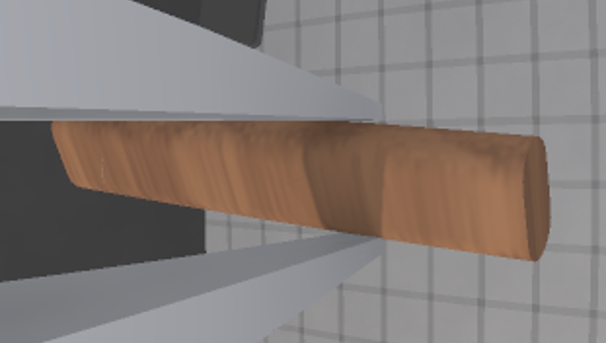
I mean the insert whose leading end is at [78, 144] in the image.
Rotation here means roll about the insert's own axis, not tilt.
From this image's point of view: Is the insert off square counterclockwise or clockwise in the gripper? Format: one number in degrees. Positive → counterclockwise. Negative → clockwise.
+28
